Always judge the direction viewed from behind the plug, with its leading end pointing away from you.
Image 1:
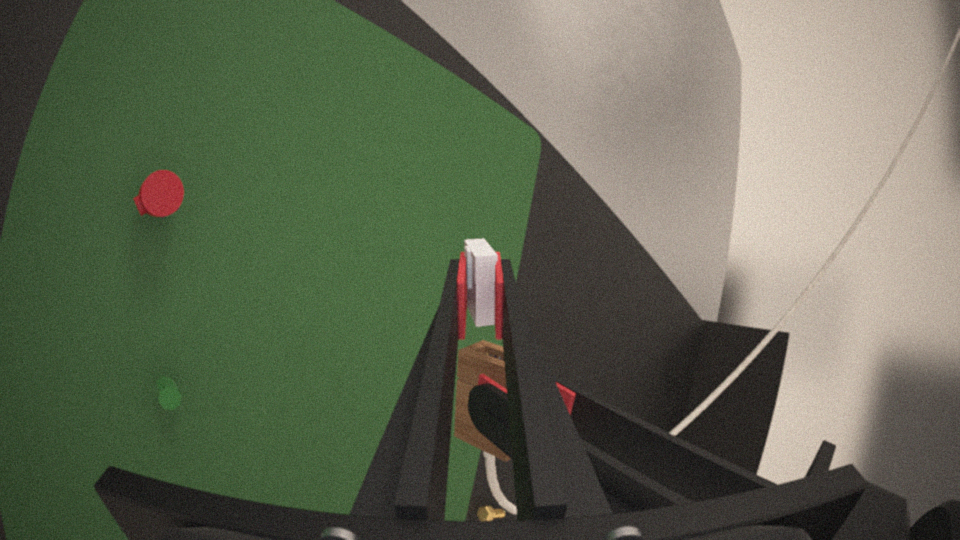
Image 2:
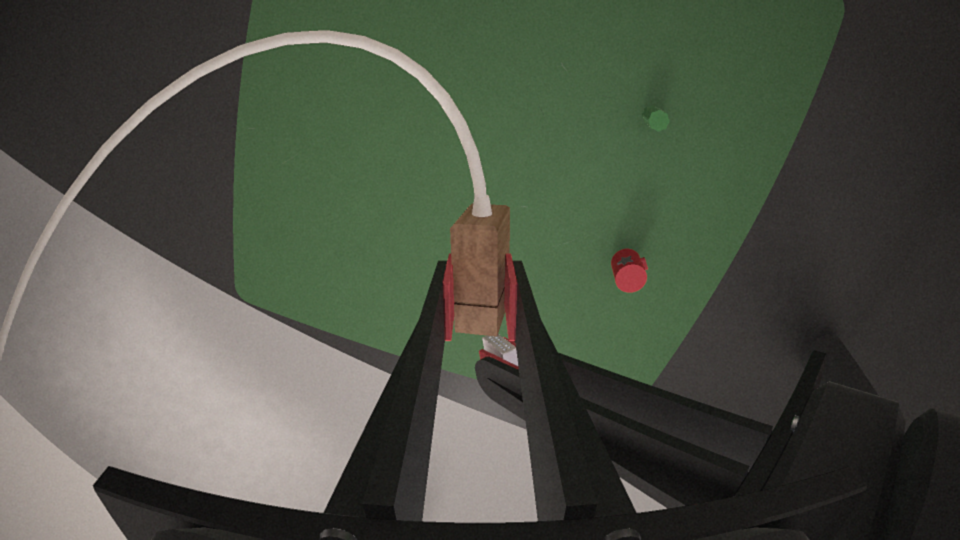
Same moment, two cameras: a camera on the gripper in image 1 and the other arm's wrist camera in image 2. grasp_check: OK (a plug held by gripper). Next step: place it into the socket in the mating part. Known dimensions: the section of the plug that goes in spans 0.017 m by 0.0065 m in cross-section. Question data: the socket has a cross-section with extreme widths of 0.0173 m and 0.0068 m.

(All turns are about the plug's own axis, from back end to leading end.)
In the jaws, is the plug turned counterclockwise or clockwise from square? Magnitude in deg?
12 degrees counterclockwise
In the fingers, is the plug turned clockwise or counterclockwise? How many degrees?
12 degrees counterclockwise
